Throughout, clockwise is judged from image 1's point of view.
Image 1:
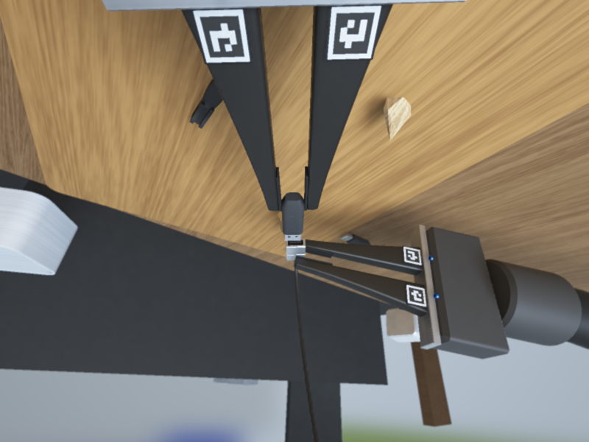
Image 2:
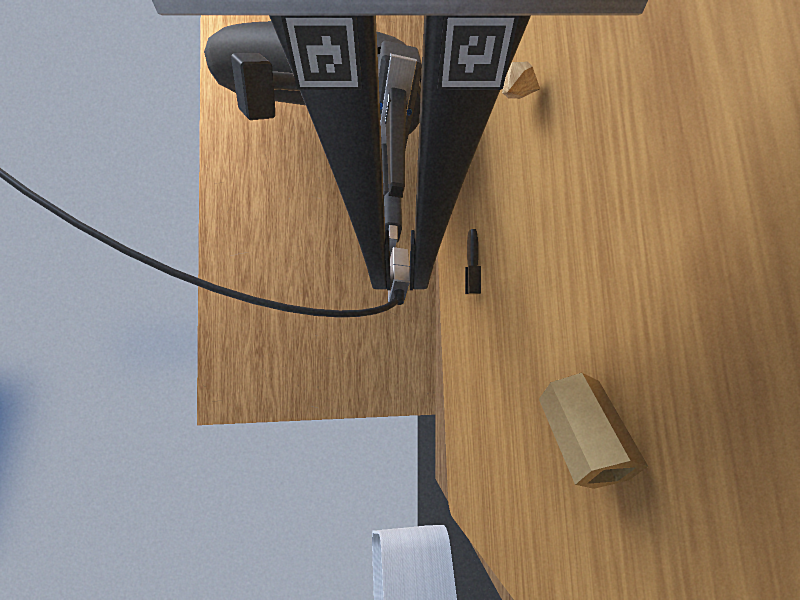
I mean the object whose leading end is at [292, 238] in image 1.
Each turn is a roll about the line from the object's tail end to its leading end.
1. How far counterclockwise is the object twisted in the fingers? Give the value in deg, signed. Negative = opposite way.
0
